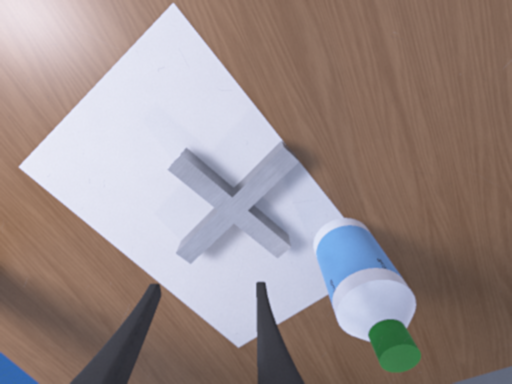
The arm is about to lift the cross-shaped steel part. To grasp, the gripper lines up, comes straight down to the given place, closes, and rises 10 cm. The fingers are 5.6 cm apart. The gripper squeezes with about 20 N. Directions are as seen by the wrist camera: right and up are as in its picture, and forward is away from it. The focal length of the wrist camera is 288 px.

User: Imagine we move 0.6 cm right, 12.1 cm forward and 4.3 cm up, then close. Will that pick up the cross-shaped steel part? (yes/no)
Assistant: yes

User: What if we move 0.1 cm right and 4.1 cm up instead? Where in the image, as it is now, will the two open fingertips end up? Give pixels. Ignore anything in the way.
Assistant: [162, 219] and [257, 218]

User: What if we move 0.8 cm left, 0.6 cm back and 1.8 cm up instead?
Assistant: [143, 260] and [242, 259]

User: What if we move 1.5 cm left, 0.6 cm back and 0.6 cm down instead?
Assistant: [130, 302] and [228, 301]

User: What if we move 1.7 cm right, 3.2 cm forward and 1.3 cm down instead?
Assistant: [200, 292] and [280, 290]
